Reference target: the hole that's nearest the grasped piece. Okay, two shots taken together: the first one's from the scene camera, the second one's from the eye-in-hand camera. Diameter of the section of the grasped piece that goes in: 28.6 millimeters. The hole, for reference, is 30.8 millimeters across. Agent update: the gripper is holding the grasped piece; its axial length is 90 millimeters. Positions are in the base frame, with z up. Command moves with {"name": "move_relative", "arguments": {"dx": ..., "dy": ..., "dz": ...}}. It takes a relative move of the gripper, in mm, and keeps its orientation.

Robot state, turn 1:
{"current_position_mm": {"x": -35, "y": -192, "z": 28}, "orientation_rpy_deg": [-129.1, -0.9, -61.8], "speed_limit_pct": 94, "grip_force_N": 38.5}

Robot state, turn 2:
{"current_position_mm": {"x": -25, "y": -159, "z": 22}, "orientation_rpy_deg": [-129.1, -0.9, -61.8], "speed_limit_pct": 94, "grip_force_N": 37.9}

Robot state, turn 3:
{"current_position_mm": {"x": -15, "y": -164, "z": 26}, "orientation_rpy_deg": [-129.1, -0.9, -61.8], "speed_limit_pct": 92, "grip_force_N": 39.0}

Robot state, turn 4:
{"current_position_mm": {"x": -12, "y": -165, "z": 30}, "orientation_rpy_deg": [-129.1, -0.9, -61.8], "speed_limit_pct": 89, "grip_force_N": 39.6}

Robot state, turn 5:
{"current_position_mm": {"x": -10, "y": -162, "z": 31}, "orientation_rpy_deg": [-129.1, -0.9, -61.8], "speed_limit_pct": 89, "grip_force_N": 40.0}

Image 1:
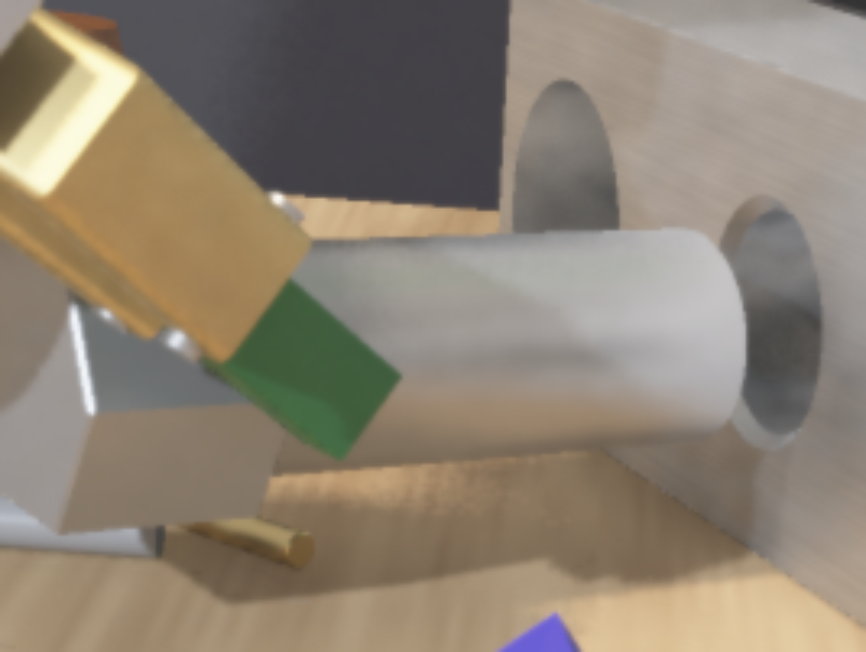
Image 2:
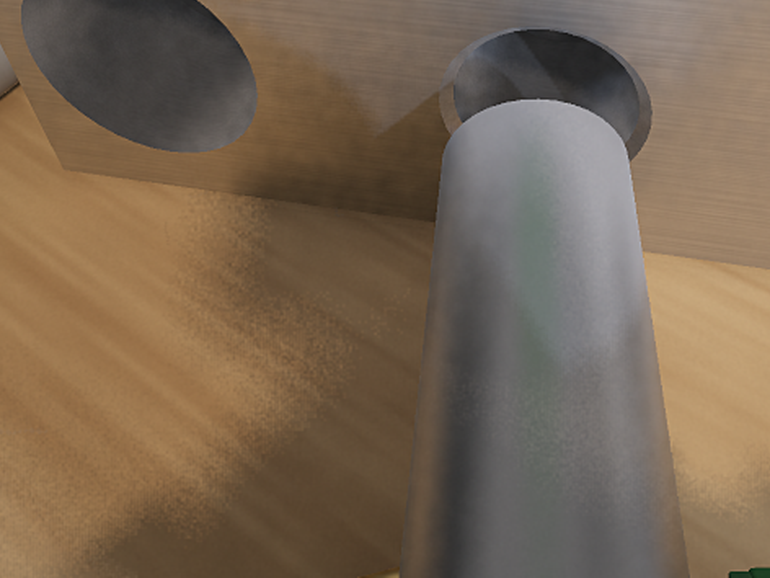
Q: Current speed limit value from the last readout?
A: 89%
